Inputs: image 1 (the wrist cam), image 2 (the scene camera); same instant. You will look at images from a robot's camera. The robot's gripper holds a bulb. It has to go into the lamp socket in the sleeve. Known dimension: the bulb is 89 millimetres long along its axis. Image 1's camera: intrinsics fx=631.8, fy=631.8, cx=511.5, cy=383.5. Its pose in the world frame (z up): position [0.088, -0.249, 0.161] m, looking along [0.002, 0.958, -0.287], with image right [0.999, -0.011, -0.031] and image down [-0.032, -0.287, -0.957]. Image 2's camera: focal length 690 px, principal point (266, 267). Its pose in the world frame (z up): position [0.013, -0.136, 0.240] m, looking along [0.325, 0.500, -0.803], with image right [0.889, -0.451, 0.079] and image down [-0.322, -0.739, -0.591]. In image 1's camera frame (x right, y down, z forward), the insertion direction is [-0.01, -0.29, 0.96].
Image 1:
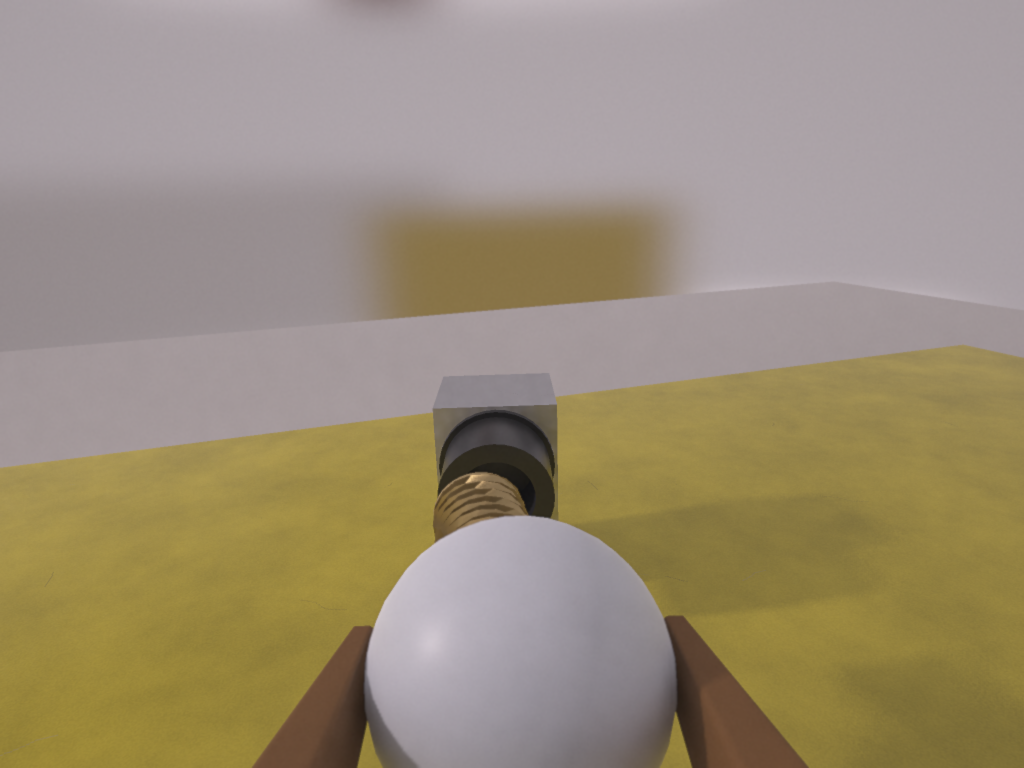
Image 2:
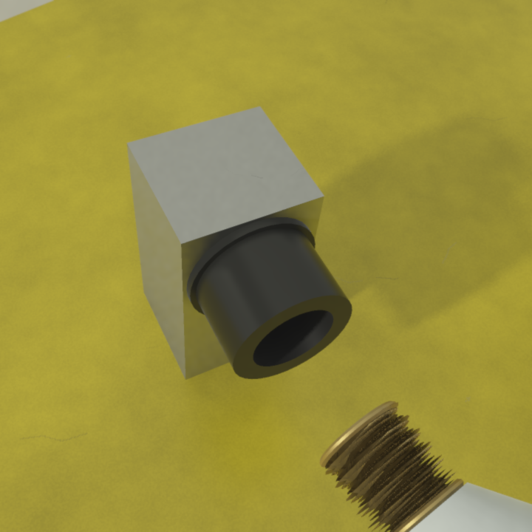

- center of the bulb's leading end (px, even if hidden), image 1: (477, 510)
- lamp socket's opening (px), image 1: (496, 499)
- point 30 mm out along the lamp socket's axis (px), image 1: (494, 545)
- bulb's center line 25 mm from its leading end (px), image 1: (491, 563)
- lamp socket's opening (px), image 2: (293, 339)
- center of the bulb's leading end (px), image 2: (356, 431)
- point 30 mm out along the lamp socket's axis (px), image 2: (344, 423)
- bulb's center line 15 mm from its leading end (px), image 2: (395, 479)
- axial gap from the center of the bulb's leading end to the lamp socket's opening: 38 mm
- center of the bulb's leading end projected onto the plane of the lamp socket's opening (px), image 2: (287, 316)
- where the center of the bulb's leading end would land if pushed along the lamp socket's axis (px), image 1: (482, 457)

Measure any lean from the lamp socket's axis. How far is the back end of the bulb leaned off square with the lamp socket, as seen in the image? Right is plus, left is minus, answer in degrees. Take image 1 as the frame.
10°

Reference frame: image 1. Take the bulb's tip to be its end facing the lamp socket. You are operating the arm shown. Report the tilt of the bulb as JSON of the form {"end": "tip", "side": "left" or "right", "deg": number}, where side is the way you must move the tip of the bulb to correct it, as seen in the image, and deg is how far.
{"end": "tip", "side": "right", "deg": 10}

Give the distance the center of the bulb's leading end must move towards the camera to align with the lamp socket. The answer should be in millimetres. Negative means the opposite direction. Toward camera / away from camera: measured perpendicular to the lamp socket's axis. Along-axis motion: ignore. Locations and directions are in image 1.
-15

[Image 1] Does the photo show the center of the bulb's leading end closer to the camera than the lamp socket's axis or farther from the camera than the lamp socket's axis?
closer

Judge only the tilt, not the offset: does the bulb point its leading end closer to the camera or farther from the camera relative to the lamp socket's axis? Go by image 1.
closer

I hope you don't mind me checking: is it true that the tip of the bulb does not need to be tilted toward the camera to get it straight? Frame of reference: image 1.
Yes
